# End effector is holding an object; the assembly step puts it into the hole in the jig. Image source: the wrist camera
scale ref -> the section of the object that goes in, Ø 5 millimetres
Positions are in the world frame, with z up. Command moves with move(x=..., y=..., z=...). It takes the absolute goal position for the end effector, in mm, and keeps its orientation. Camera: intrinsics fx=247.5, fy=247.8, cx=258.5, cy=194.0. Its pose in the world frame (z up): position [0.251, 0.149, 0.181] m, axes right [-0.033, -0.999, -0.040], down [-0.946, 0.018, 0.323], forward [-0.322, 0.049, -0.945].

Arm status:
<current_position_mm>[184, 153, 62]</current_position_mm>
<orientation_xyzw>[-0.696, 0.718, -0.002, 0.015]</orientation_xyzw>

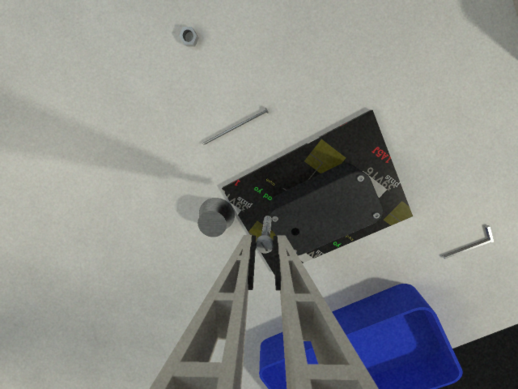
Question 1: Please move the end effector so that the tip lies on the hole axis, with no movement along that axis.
move(x=171, y=135, z=62)
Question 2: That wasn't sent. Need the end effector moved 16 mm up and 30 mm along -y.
move(x=184, y=123, z=78)
